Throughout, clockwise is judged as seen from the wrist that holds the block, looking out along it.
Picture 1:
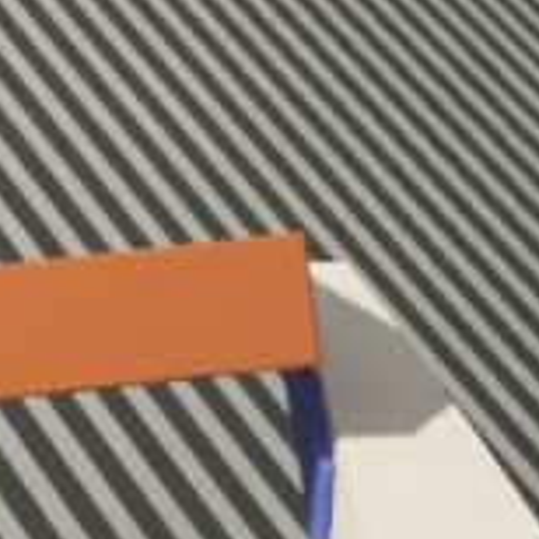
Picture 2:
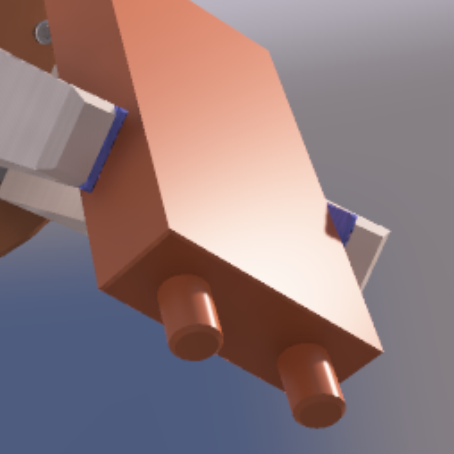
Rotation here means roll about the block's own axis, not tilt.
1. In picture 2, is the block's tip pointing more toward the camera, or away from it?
Toward
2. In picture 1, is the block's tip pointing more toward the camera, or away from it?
Away
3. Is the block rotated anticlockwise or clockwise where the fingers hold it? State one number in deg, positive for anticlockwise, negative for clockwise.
6
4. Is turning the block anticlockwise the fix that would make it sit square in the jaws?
No
